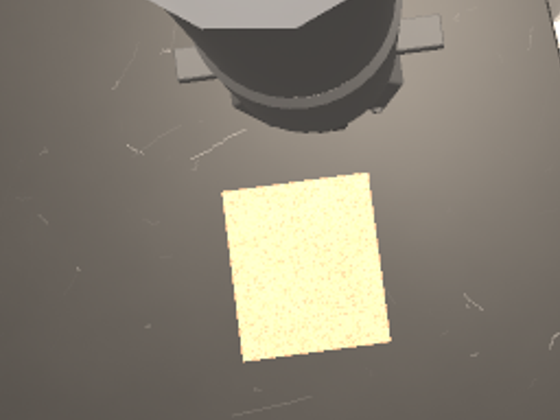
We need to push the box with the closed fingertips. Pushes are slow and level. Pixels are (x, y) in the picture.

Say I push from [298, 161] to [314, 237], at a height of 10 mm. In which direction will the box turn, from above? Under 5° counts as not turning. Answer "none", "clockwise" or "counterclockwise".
none
